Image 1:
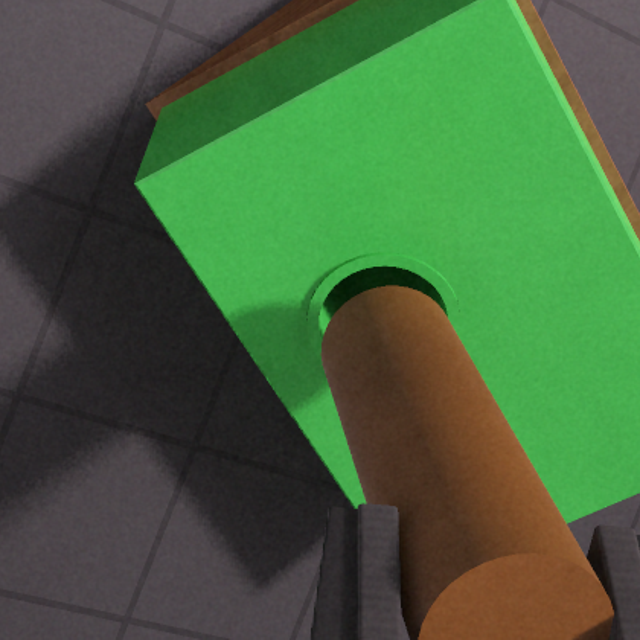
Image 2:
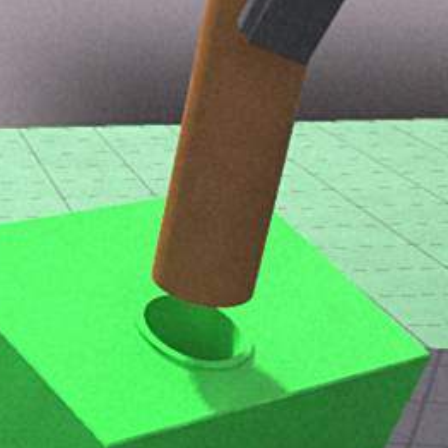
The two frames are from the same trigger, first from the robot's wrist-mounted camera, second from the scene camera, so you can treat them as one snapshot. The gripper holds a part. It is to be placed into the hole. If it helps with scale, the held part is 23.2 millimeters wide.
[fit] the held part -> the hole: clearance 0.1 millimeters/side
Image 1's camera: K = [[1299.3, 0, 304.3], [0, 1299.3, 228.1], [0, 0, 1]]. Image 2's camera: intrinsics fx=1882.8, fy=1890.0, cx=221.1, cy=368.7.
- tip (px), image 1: (387, 348)
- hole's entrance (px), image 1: (383, 323)
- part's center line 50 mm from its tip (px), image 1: (454, 500)
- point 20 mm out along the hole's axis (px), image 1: (386, 382)
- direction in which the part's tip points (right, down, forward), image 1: [-0.12, -0.33, 0.94]
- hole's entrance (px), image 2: (193, 327)
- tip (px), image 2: (202, 282)
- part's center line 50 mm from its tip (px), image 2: (249, 69)
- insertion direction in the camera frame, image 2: [-0.33, 0.76, 0.56]
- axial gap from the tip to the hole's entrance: 12.1 mm
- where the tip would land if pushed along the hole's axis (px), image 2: (185, 325)
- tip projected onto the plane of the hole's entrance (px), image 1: (385, 314)
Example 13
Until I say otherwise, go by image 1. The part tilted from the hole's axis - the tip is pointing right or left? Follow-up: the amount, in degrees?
left, 9°
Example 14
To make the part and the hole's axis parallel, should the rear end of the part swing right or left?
left
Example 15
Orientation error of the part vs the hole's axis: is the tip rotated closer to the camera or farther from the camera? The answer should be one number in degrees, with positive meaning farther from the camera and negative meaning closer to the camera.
+6
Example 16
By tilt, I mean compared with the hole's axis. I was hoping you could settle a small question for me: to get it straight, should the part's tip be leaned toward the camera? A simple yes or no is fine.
Yes
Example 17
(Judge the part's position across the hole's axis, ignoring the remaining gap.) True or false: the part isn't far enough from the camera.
True
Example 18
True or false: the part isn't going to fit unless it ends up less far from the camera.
False
